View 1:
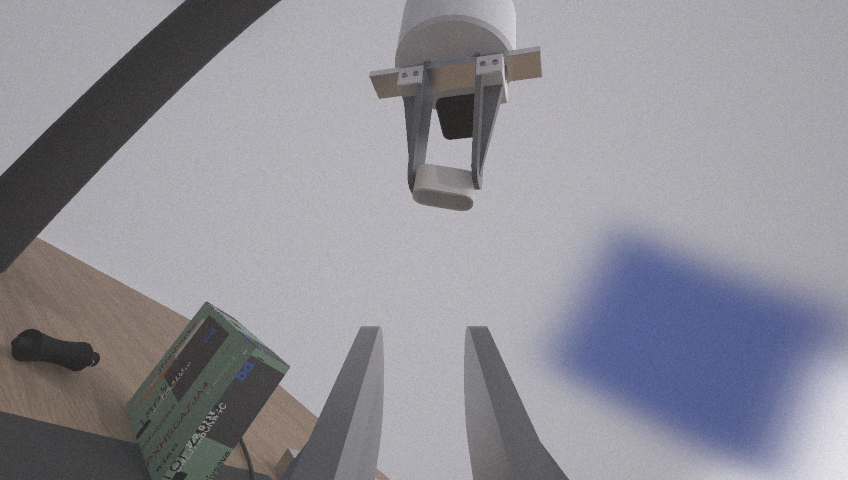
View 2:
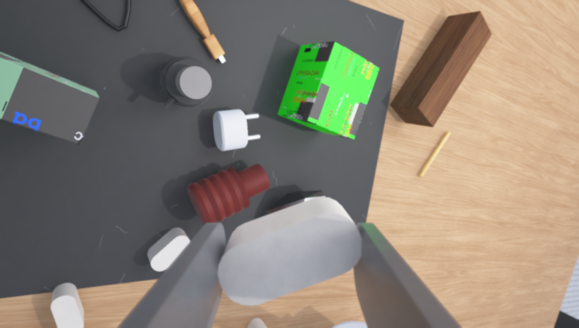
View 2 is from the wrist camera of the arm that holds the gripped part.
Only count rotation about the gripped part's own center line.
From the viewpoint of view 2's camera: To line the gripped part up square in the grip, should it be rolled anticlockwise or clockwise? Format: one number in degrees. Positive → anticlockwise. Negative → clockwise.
-20
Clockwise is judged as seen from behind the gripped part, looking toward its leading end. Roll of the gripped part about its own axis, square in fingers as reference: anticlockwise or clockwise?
Anticlockwise
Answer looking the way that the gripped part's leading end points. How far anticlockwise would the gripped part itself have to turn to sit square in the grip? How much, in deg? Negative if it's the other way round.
-20
